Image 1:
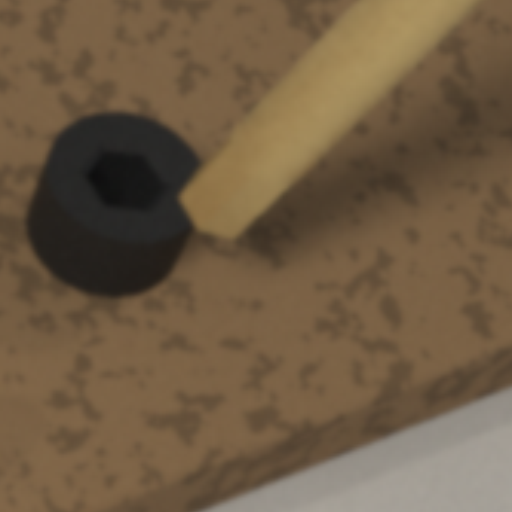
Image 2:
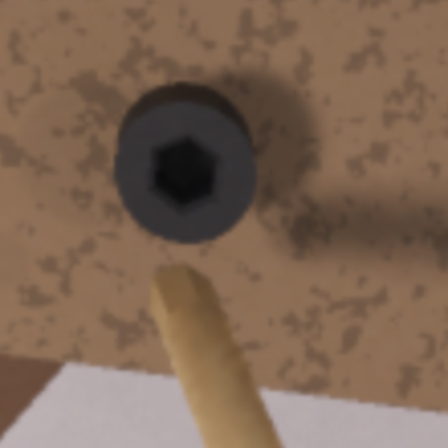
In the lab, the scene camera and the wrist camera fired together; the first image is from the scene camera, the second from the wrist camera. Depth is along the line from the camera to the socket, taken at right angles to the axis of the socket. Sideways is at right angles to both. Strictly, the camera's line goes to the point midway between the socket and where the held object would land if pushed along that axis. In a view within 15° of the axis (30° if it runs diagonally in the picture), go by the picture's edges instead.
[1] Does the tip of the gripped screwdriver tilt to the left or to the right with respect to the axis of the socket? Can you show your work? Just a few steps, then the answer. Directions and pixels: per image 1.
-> Tip at x=211, y=208
30 mm back along its center line: x=390, y=28
If it were straight, that would be at x=307, y=6
The difference has a component of 85.8 px to the right
At about 12.17 px/mm, that's 85.8 / 12.17 = 7.1 mm
Its rear end leans asin(7.1 / 30) = 14° that way, so its tip points to the left
Answer: left
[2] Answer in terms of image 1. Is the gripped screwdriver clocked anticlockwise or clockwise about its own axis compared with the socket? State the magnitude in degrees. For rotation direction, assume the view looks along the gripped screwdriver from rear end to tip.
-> anticlockwise, 1°
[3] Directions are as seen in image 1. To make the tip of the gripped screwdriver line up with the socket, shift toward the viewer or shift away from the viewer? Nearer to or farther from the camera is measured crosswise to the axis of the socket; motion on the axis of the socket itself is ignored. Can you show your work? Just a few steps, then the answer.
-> Image 1: tip at x=211, y=208, socket at x=127, y=175
Image 2: tip at x=178, y=290, socket at x=185, y=174
Let g be the gap along the axis, d the offset away from image 1's camera, and s the offset to the right in image 1
s ≈ 8.5 mm
In image 1 it looks 0.1 mm out along the axis: 0.62 g + 0.78 d - 0.02 s = 0.1
In image 2 it looks -1.1 mm across the axis (right is positive): 0.85 d + 0.52 s = -1.1
Solving: g = 8.6 mm, d = -6.5 mm
Answer: away
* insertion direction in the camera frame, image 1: [-0.07, 0.55, 0.83]
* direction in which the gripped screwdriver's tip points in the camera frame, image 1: [-0.31, 0.49, 0.81]
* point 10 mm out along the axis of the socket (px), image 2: x=186, y=198
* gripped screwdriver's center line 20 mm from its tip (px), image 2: x=215, y=377
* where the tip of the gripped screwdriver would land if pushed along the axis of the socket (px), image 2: x=178, y=268
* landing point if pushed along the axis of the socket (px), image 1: x=188, y=259
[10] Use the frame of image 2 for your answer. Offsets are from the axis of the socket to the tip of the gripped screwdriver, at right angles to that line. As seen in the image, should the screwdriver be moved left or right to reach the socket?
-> Right
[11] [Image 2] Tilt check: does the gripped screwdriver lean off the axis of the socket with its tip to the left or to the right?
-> left
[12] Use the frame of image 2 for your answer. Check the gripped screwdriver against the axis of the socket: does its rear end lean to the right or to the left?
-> right
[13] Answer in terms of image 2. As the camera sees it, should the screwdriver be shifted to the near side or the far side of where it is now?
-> the near side
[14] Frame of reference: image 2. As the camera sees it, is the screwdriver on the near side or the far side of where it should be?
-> the far side
